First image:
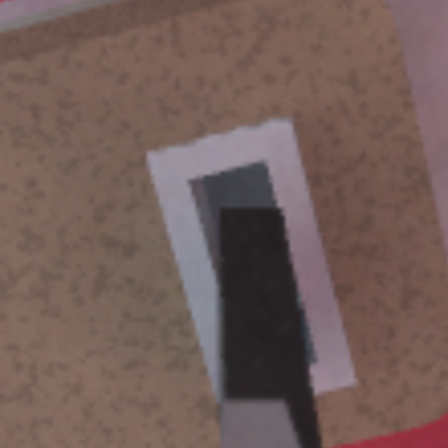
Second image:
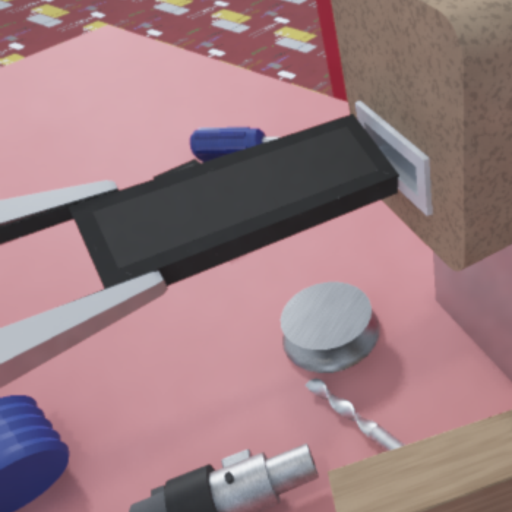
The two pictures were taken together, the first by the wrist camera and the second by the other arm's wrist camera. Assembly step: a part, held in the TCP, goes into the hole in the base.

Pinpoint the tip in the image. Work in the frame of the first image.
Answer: (249, 305)
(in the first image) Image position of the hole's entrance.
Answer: (254, 273)
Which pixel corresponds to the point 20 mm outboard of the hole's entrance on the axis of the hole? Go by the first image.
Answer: (258, 319)
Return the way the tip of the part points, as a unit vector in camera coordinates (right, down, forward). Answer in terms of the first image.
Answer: [0.00, -0.38, 0.93]
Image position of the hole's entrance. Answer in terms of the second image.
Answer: (390, 158)
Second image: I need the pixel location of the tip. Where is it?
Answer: (375, 152)
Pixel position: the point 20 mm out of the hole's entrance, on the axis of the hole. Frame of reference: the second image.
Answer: (338, 178)
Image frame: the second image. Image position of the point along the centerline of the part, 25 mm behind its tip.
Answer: (307, 177)
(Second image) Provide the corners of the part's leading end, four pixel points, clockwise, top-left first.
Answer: (353, 113), (399, 174), (397, 193), (353, 133)
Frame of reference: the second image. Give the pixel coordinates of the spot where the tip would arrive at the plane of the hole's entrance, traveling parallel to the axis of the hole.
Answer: (384, 149)
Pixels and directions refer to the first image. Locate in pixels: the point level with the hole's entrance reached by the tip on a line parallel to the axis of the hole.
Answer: (248, 296)
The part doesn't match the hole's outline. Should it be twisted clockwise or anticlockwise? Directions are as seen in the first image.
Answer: anticlockwise
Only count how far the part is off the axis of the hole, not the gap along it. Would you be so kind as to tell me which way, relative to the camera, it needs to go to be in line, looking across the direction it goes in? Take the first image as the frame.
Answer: Toward the camera
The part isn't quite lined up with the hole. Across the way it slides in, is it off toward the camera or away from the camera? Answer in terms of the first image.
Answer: away
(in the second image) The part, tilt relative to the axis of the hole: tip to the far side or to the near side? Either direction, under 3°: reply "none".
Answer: none
